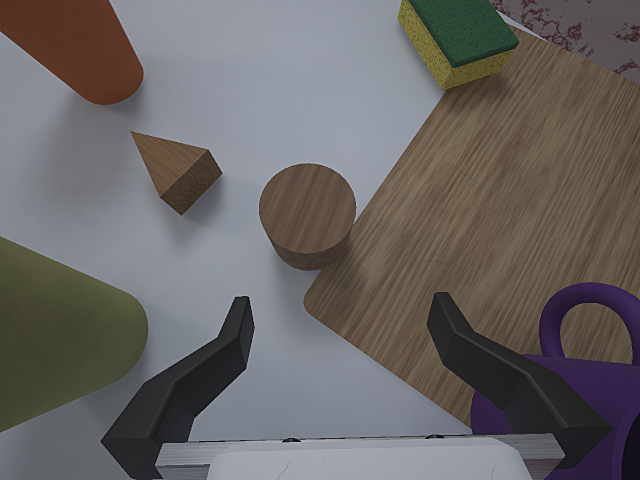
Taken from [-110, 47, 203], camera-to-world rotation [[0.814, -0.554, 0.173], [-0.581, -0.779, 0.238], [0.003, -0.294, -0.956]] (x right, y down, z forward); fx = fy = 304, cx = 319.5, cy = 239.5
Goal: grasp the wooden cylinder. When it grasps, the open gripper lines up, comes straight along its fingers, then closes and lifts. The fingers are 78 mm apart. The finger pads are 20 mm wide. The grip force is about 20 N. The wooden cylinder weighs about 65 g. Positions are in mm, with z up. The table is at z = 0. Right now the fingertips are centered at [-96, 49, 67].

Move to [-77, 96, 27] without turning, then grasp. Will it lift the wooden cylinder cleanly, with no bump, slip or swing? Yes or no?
Yes

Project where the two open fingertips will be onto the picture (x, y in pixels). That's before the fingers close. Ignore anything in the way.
[252, 233] and [379, 230]

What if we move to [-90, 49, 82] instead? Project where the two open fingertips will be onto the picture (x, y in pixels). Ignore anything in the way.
[258, 300] and [455, 296]

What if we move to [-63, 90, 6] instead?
[281, 240] and [395, 238]
